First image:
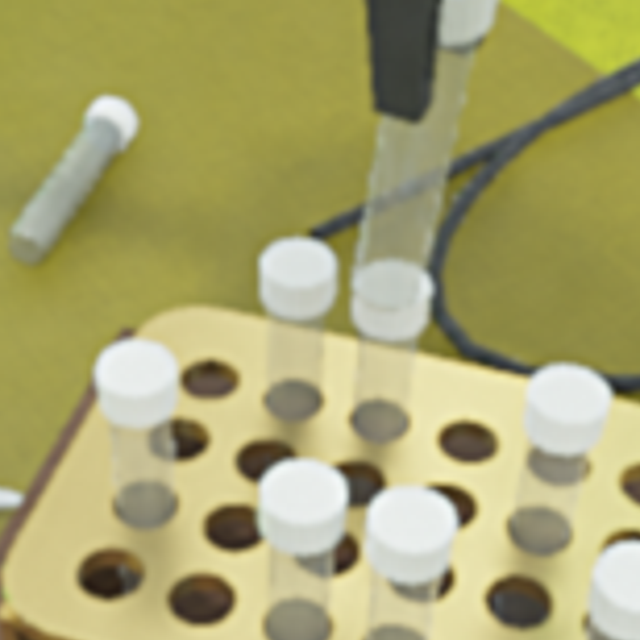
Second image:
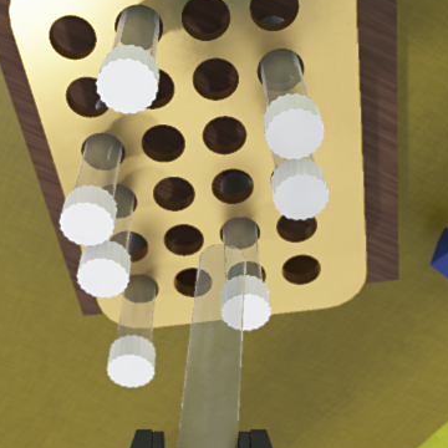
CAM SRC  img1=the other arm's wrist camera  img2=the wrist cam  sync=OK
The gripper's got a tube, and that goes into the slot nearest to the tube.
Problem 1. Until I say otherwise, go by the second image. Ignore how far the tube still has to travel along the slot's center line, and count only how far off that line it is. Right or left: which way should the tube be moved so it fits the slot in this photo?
right

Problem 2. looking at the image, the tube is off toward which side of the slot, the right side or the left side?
the left side

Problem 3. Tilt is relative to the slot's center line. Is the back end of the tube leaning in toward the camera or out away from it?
away

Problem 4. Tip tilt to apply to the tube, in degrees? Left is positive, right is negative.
+5°

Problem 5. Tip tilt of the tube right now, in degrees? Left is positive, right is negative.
-5°

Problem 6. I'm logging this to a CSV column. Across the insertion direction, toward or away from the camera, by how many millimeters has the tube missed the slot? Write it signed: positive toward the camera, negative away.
-3.4
